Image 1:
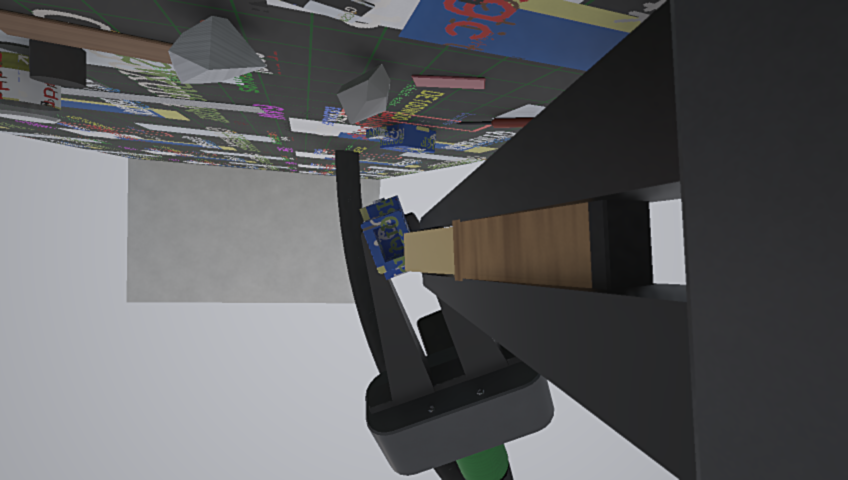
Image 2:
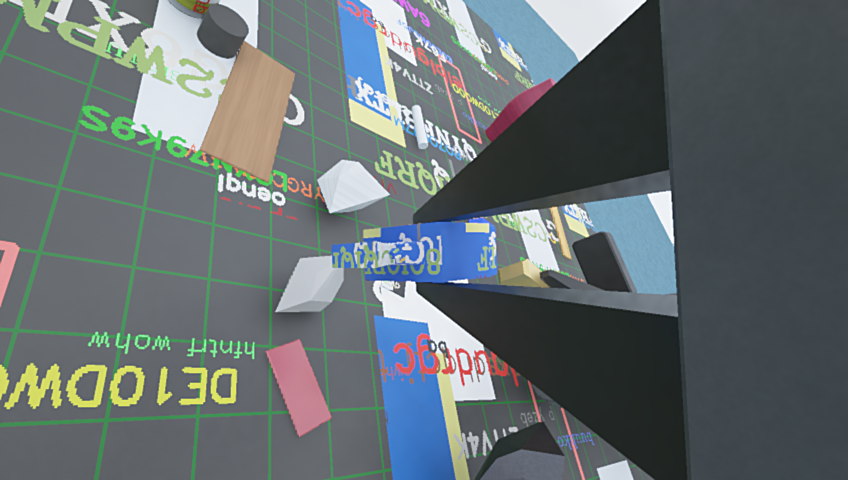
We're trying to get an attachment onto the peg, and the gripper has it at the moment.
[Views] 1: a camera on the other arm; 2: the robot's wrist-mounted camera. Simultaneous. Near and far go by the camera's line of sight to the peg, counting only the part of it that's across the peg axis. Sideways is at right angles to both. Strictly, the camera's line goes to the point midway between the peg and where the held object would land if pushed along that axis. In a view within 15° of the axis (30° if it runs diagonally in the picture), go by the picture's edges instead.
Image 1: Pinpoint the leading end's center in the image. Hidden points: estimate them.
(389, 242)
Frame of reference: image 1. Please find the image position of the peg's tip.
(413, 252)
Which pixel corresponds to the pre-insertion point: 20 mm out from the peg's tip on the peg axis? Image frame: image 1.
(396, 252)
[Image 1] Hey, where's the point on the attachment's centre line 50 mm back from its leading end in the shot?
(393, 231)
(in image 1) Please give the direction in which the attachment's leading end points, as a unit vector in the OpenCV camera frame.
[0.03, 0.13, -0.99]
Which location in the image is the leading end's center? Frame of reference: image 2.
(470, 250)
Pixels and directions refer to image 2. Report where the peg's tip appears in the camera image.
(511, 271)
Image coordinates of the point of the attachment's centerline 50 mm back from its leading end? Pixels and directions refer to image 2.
(388, 254)
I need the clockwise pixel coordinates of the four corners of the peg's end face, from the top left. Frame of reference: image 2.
(499, 270), (522, 261), (524, 273), (500, 281)
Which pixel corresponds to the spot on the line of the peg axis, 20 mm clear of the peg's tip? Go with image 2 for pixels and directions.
(490, 254)
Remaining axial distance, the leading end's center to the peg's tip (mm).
28.1 mm
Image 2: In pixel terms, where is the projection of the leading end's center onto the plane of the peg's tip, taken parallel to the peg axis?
(501, 274)
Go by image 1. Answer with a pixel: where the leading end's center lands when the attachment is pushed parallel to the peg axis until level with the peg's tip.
(412, 240)
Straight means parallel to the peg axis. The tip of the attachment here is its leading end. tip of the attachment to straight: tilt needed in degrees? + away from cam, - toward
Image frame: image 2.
-14°
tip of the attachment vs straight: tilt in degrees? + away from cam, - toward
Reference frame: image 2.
+14°
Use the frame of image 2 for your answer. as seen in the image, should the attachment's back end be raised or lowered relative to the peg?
it should be raised.
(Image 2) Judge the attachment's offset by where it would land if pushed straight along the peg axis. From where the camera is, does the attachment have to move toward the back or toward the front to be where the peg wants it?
front
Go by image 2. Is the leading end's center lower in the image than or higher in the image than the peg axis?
Lower
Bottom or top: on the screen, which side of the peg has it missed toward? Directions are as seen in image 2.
bottom
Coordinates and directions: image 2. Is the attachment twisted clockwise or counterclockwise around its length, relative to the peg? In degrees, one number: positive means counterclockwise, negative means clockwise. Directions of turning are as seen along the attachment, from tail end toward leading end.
-20
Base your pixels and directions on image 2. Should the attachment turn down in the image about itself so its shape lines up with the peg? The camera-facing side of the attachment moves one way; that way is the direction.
No
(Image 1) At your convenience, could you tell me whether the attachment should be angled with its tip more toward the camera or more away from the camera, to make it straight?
Away
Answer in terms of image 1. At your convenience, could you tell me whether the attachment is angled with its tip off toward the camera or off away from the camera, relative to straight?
Toward
